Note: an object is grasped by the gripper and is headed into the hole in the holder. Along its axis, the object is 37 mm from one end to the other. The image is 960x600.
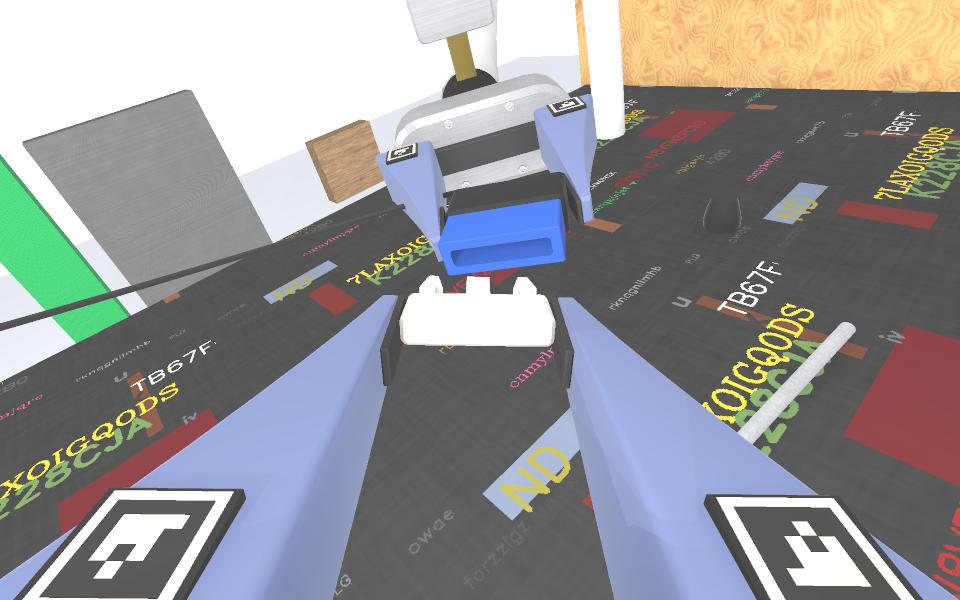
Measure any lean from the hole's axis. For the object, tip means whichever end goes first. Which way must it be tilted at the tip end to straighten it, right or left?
right

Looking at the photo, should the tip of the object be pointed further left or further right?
It should be pointed further right.

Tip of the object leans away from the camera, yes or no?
Yes

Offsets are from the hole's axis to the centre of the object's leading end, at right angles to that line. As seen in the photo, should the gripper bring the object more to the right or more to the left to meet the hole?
It should bring it more to the right.

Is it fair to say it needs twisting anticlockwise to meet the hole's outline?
Yes

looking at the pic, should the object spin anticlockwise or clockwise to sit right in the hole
anticlockwise

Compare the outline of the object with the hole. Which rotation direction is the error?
Clockwise

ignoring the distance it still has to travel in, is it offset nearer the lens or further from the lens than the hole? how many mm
nearer the lens, 1.7 mm

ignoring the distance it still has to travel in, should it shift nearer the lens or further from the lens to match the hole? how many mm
further from the lens, 1.7 mm

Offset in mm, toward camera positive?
1.7 mm
